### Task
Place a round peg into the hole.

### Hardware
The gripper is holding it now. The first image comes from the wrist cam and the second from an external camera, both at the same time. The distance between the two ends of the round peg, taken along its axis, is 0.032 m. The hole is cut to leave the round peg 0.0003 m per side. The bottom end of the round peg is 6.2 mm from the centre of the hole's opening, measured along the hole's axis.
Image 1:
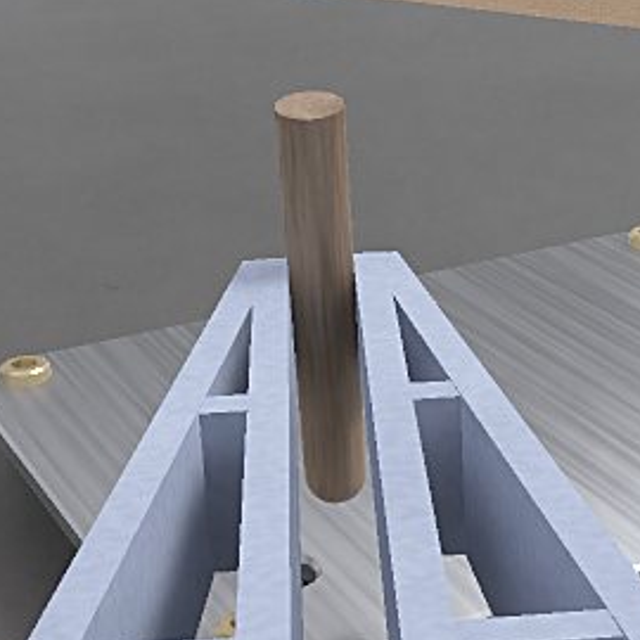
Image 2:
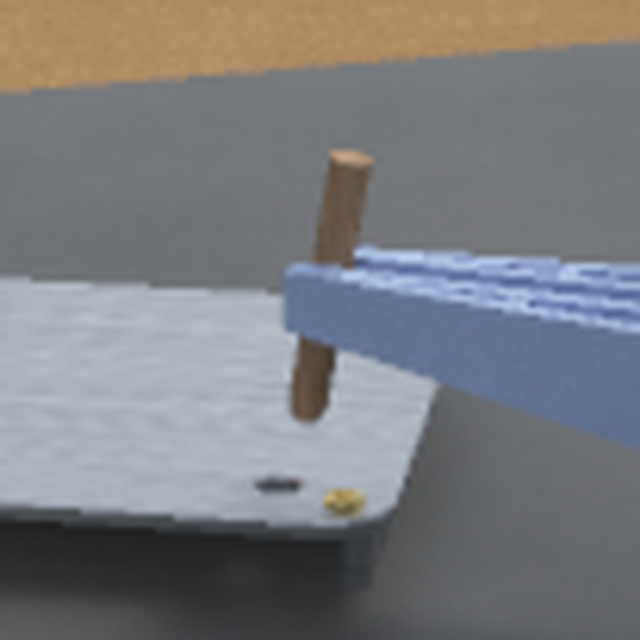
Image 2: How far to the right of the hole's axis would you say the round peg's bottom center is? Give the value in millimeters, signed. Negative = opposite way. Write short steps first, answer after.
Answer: Bottom at (304,421), hole at (279,484)
Gap along the axis ≈ 6.2 mm
Pushed straight in, it lands at (303,473)
Its miss has a component of 23.6 px to the right
Scale that way ≈ 8.75 px/mm
Offset = 23.6 / 8.75 = 2.7 mm
Answer: 2.7
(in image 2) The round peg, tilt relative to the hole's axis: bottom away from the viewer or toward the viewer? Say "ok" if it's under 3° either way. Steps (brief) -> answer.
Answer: If it were straight, the round peg would be seen about 71° from end-on
It's seen about 66° from end-on
Its rear end leans 71 - 66 = 5° toward the viewer, so its bottom points away from the viewer
Answer: Away
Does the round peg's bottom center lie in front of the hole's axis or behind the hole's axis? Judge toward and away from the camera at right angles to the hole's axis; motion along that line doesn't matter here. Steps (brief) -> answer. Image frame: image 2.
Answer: Image 2: bottom at (304,421), hole at (279,484)
Image 1: bottom at (337,497), hole at (282,571)
Let g be the gap along the axis, d the offset away from image 2's camera, and s the offset to the right in image 2
s ≈ 2.7 mm
In image 2 it looks 7.1 mm out along the axis: 0.94 g + 0.34 d = 7.1
In image 1 it looks 4.6 mm across the axis (right is positive): 0.88 d + 0.48 s = 4.6
Solving: g = 6.2 mm, d = 3.8 mm
Answer: Behind
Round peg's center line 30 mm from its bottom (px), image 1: (311,133)
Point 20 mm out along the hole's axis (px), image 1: (262,329)
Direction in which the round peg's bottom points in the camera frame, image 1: [0.02, 0.85, 0.52]
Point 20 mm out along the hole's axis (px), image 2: (283,315)
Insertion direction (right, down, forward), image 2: [0.03, 0.91, 0.41]
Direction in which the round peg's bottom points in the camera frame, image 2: [-0.09, 0.86, 0.50]
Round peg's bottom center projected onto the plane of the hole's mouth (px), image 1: (342,570)
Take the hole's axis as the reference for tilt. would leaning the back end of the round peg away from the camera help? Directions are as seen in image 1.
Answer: yes
